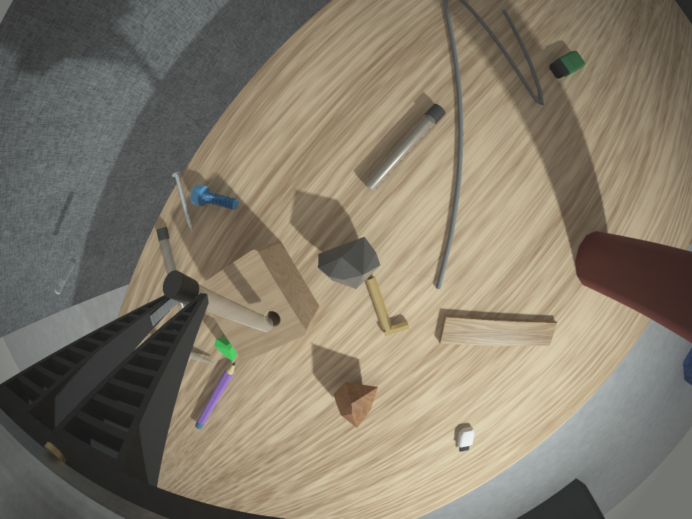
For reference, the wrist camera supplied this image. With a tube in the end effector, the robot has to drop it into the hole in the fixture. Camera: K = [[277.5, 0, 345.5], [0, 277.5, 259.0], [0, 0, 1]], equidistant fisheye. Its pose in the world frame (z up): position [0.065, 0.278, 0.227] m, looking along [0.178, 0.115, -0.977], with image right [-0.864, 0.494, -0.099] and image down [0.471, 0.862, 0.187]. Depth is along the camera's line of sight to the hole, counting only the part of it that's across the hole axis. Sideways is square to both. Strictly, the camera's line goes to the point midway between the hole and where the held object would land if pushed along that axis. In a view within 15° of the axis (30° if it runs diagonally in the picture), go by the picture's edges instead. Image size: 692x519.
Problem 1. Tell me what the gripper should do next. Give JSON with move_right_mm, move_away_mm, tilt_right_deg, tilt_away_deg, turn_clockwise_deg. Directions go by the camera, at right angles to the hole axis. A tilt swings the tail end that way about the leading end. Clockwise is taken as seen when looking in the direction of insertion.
{"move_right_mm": -0.3, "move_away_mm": -0.3, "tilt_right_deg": 28, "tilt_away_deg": 21, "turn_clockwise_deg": 0}

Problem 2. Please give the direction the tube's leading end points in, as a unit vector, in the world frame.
[0.15, 0.54, -0.82]

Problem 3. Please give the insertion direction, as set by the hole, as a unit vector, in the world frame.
[0.00, 0.00, -1.00]
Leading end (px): [267, 324]
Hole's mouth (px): [272, 318]
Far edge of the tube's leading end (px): [262, 328]
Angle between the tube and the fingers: 43°
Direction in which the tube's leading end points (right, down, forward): [0.22, 0.39, 0.90]
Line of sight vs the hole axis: 31°
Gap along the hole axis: 10.4 mm
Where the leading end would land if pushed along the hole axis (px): [272, 319]
